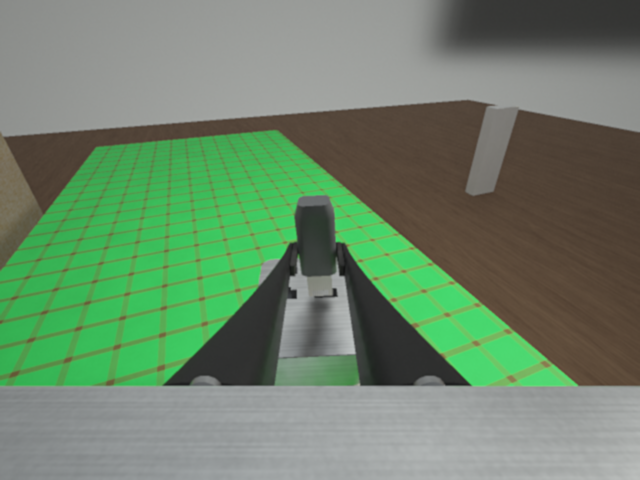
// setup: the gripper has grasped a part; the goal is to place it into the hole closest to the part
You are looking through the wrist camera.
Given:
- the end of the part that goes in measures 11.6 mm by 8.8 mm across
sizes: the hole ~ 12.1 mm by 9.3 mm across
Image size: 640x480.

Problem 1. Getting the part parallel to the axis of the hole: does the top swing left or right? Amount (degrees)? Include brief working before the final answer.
Leading end at x=320, y=291
50 mm back along its center line: x=313, y=203
If it were straight, that would be at x=320, y=199
The difference has a component of 6.5 px left
At about 2.43 px/mm, that's 6.5 / 2.43 = 2.7 mm
Its top leans asin(2.7 / 50) = 3° that way, so its leading end points right
Final answer: Right, 3°
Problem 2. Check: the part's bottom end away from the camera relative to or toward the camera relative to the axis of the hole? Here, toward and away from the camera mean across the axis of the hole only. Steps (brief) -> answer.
Leading end at x=320, y=291, hole at x=325, y=292
Gap along the axis ≈ 4.6 mm
Pushed straight in, it lands at x=320, y=298
Its miss has a component of 5.5 px toward the camera
Scale that way ≈ 1.33 px/mm
Offset = 5.5 / 1.33 = 4.1 mm
Final answer: Toward
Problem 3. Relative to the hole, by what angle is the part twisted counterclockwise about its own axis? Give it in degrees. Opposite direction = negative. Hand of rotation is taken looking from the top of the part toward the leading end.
-3
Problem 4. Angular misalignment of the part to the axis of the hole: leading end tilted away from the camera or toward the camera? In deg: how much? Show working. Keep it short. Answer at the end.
If it were straight, the part would be seen about 49° from end-on
It's seen about 45° from end-on
Its top leans 49 - 45 = 4° toward the camera, so its leading end points away from the camera
Final answer: Away, 4°
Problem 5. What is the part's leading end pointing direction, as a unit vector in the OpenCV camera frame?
[0.06, 0.81, 0.58]
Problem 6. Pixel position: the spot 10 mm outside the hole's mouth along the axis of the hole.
x=325, y=277
